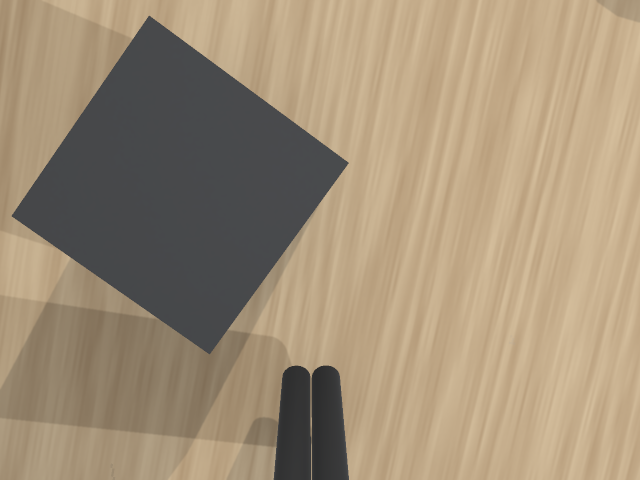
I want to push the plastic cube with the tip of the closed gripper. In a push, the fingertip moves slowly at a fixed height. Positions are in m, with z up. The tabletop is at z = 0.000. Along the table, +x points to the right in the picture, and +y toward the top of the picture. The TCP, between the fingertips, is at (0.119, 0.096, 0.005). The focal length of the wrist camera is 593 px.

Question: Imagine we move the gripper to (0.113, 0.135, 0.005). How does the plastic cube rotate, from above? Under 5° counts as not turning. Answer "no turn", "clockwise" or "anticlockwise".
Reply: anticlockwise

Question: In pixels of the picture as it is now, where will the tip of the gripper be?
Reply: (280, 209)
